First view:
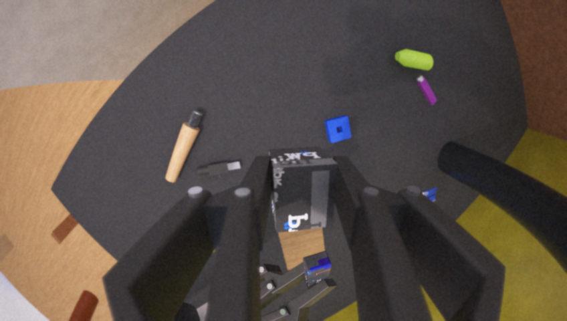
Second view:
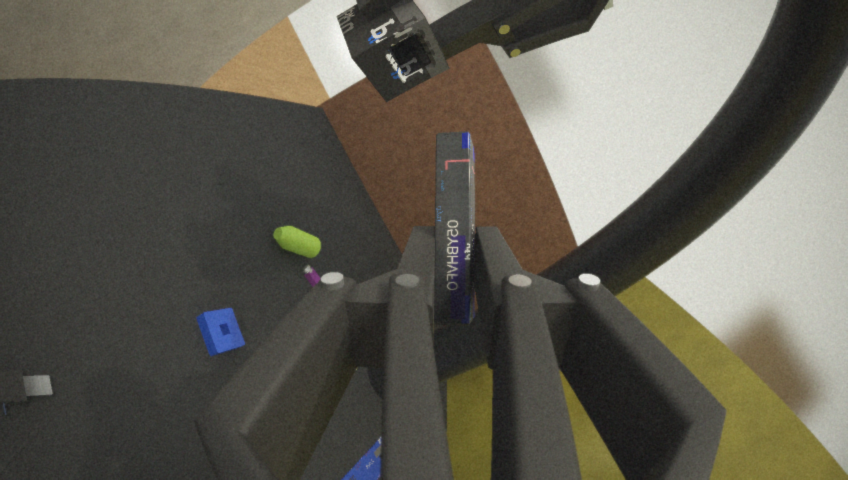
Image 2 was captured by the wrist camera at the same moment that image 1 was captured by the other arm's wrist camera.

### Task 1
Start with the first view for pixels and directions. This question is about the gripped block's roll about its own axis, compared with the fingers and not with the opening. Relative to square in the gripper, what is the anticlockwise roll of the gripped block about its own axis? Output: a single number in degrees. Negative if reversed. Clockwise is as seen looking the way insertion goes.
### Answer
+11
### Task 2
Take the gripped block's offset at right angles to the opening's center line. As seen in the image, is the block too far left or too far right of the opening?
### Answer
Too far right
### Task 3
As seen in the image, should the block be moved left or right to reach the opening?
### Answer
Left
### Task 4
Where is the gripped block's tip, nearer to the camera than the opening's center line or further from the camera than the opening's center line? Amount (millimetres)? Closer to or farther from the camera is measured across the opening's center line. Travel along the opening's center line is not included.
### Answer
2.8 mm further
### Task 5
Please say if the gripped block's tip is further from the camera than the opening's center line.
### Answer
Yes
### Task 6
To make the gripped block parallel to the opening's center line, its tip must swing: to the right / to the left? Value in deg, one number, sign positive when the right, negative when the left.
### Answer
+2
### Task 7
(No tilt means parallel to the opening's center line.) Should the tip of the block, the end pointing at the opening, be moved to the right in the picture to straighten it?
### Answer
Yes
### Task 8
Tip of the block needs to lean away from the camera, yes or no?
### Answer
Yes
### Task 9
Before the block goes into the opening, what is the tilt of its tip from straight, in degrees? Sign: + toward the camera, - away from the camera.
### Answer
+26°
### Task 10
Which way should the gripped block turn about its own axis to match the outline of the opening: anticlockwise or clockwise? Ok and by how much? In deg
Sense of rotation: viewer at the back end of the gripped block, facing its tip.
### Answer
5° anticlockwise
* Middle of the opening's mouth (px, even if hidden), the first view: (300, 217)
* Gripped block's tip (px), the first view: (317, 260)
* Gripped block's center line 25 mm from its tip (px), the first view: (316, 272)
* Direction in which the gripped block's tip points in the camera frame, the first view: [-0.08, -0.70, -0.71]
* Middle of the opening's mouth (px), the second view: (411, 58)
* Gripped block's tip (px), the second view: (456, 140)
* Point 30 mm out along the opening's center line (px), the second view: (444, 118)
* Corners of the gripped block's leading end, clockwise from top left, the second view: (438, 132), (467, 131), (472, 147), (446, 148)
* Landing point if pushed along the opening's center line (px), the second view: (421, 76)
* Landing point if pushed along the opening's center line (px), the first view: (320, 215)
